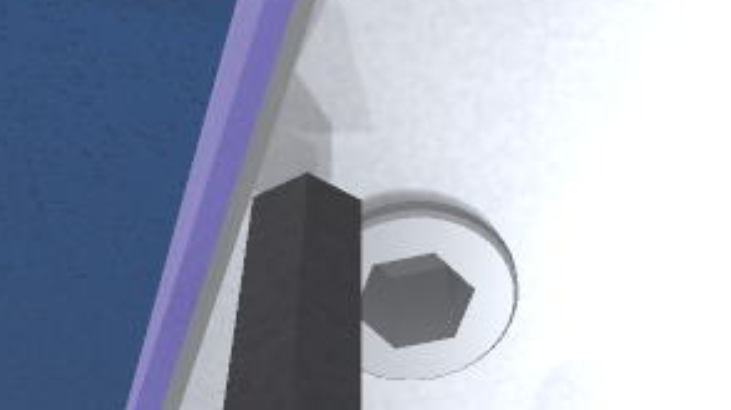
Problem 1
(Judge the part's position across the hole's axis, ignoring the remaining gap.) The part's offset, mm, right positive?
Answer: -7.7 mm
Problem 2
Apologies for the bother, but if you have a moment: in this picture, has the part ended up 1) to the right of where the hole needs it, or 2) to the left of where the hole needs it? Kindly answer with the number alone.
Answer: 2
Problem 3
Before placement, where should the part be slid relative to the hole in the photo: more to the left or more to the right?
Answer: It should be slid more to the right.
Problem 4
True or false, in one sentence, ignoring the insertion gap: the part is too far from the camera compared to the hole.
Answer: False, it is not too far from the camera.
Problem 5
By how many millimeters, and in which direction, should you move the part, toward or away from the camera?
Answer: 8.7 mm away from the camera
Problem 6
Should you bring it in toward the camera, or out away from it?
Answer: Out away from it
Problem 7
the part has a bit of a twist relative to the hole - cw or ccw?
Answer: ccw
